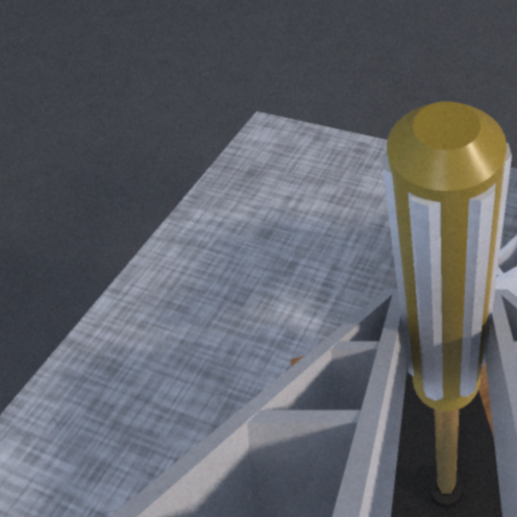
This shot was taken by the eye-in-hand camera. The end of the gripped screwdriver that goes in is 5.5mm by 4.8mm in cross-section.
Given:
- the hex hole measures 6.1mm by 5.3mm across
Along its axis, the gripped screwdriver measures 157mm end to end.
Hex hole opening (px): (446, 485)
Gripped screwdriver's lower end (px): (446, 485)
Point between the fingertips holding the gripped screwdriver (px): (446, 328)
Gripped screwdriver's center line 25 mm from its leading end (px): (446, 462)
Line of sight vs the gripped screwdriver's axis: 13 degrees
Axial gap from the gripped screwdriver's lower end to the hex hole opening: 0.3 mm
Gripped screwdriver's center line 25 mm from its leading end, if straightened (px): (445, 456)
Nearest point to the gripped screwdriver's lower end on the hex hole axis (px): (446, 485)
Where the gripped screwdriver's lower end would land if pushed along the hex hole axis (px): (446, 485)

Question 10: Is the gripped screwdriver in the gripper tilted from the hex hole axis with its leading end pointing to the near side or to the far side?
Far side

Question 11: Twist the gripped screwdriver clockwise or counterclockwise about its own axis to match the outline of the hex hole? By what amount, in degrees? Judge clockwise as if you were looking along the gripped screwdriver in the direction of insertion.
15 degrees counterclockwise

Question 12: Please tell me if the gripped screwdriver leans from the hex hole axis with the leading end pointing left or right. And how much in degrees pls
1 degree left
